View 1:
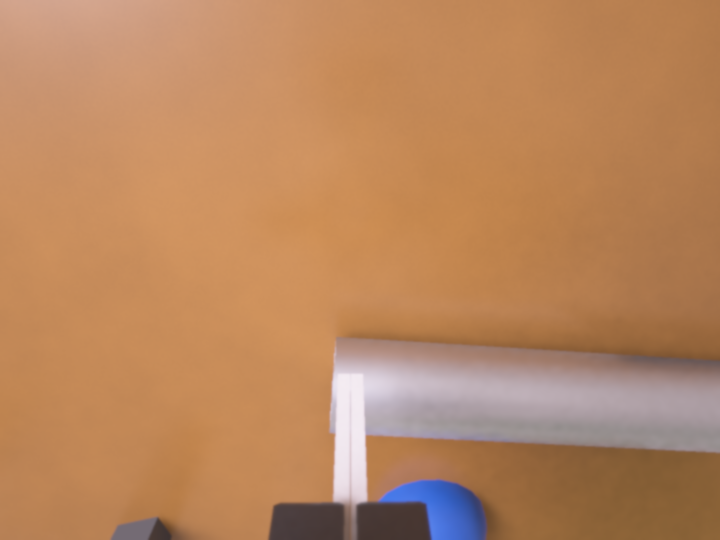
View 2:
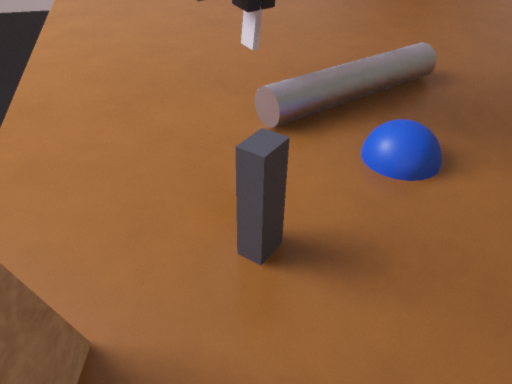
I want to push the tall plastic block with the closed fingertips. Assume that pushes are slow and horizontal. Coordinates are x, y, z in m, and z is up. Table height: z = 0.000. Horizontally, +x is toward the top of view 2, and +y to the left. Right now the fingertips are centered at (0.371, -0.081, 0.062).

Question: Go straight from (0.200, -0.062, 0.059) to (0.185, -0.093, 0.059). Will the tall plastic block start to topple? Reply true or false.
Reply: true
